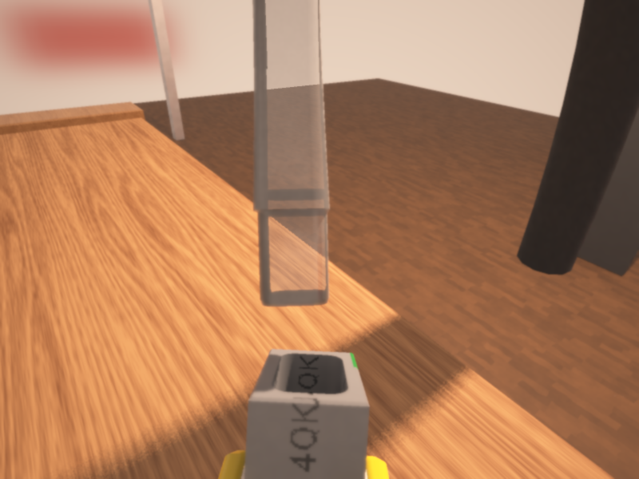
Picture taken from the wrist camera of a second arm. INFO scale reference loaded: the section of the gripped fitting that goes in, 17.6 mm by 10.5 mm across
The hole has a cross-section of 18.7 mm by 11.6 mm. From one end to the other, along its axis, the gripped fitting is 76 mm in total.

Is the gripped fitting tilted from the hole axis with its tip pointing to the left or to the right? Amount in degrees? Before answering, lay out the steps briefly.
Tip at (296,297)
30 mm back along its center line: (292,118)
If it were straight, that would be at (306,118)
The difference has a component of 14.4 px to the left
At about 5.99 px/mm, that's 14.4 / 5.99 = 2.4 mm
Its tail end leans asin(2.4 / 30) = 5° that way, so its tip points to the right
Final answer: Right, 5 degrees
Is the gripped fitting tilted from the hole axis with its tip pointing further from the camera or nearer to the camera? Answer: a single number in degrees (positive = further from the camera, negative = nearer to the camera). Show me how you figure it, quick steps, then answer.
If it were straight, the gripped fitting would be seen about 81° from end-on
It's seen about 81° from end-on
Its tail end leans 81 - 81 = 0°
Final answer: 0
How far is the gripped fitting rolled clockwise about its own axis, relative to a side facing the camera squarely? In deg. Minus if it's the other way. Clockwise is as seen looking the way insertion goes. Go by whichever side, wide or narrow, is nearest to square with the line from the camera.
3
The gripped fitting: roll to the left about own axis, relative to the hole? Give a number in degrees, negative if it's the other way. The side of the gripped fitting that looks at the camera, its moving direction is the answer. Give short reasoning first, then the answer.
Across its tip, its midline runs from (267,297) to (326,296)
Matched to the hole, that would run from (267,297) to (326,296)
So it's rolled about 0°
Final answer: 0
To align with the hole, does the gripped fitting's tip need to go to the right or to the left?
Right
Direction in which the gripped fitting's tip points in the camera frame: [0.02, 1.00, 0.03]
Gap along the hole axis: 12.3 mm
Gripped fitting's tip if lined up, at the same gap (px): (314,298)
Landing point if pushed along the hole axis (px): (293,369)
